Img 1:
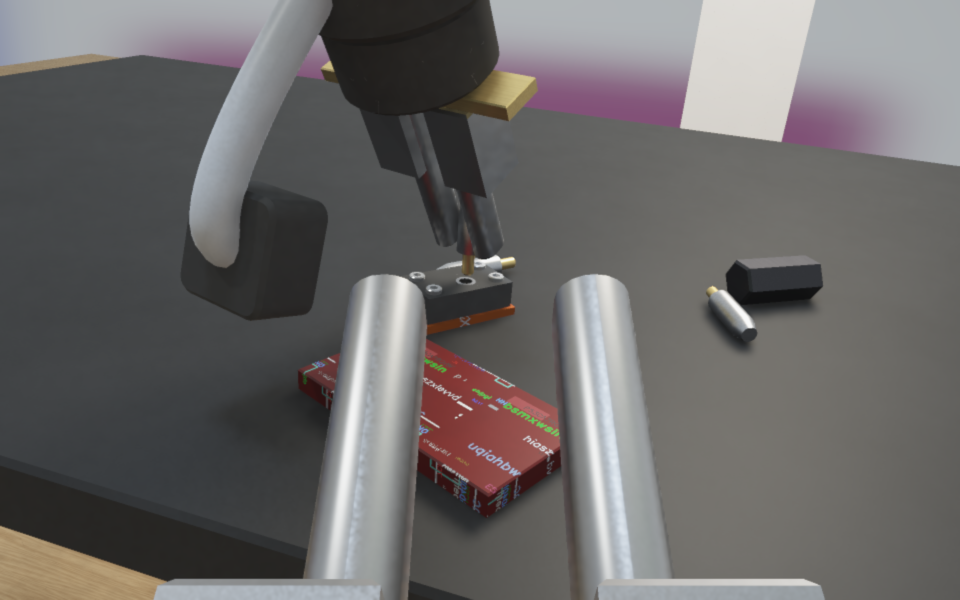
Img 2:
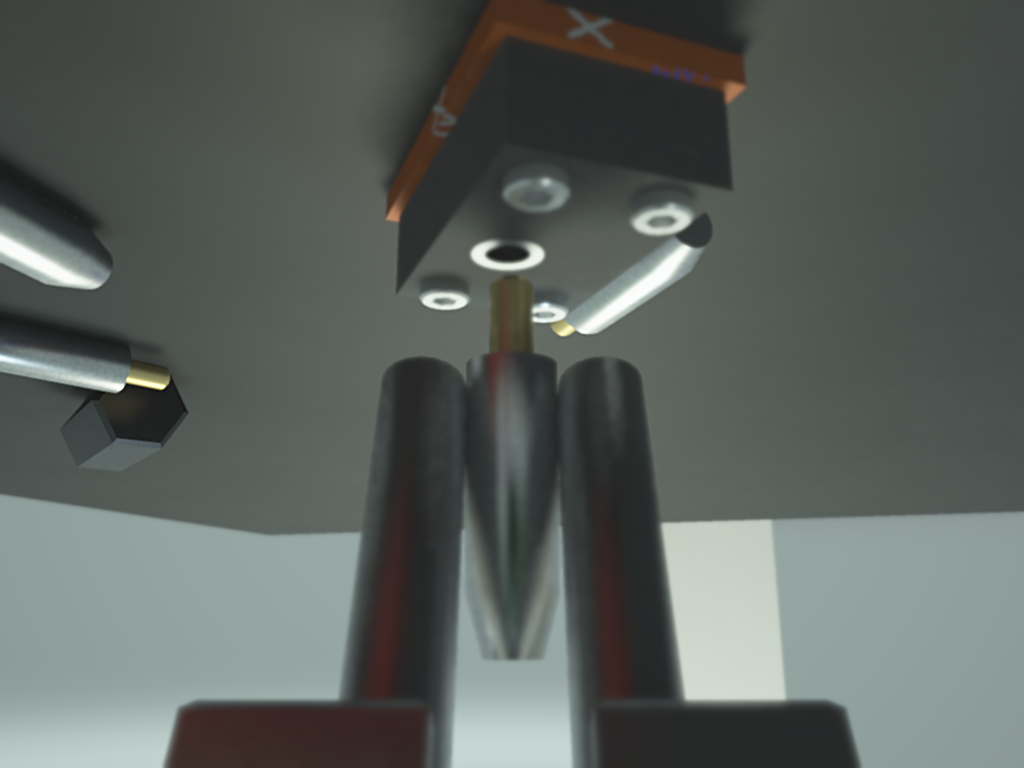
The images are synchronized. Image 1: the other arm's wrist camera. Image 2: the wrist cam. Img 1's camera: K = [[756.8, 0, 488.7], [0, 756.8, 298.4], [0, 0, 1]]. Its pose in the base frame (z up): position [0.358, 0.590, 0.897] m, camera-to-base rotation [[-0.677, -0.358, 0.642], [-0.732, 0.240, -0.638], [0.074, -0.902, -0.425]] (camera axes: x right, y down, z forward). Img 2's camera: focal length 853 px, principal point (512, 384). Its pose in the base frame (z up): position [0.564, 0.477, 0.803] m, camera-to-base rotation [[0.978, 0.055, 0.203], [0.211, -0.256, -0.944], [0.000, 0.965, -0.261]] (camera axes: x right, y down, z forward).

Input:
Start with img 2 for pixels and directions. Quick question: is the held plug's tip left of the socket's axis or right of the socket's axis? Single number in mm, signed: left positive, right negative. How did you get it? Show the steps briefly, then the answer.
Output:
Tip at (511, 280), socket at (507, 254)
Gap along the axis ≈ 2.8 mm
Pushed straight in, it lands at (511, 259)
Its miss has a component of 3.7 px right
Scale that way ≈ 7.94 px/mm
Offset = 3.7 / 7.94 = 0.5 mm
Answer: -0.5

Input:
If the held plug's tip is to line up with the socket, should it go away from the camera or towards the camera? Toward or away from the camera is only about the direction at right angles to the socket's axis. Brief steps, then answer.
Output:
Img 2: tip at (511, 280), socket at (507, 254)
Img 1: tip at (467, 273), socket at (465, 281)
Let g be the gap along the axis, d the offset away from img 2's camera, and s the offset to the right in img 2
s ≈ 0.5 mm
In img 2 it looks 3.2 mm out along the axis: 0.92 g + 0.4 d = 3.2
In img 1 it looks 0.5 mm across the axis (right is positive): 0.58 d - 0.82 s = 0.5
Solving: g = 2.8 mm, d = 1.6 mm
Answer: towards

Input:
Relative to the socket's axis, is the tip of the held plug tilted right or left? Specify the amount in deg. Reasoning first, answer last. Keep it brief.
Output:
Tip at (511, 280)
30 mm back along its center line: (512, 520)
If it were straight, that would be at (511, 520)
The difference has a component of 0.8 px right
At about 8.54 px/mm, that's 0.8 / 8.54 = 0.1 mm
Its back end leans asin(0.1 / 30) = 0° that way
Answer: 0°
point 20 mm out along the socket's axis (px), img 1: (468, 239)
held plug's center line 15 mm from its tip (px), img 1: (469, 242)
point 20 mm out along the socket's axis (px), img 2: (507, 410)
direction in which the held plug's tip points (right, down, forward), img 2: [0.00, -0.97, 0.25]
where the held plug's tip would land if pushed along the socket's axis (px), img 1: (467, 279)
